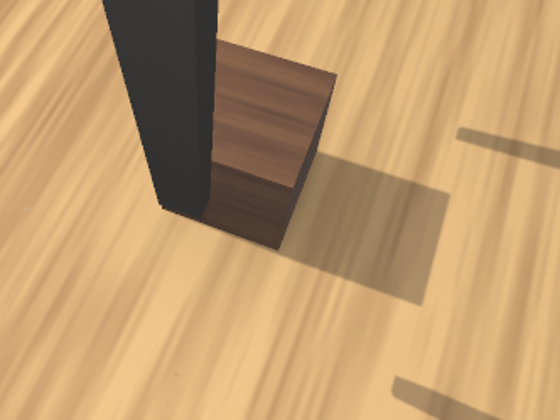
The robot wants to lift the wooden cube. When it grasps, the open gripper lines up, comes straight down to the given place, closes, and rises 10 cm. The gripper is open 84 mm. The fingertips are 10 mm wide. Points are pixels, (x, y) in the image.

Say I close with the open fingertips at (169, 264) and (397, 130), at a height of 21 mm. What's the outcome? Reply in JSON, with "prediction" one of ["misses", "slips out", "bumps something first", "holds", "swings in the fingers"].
{"prediction": "slips out"}
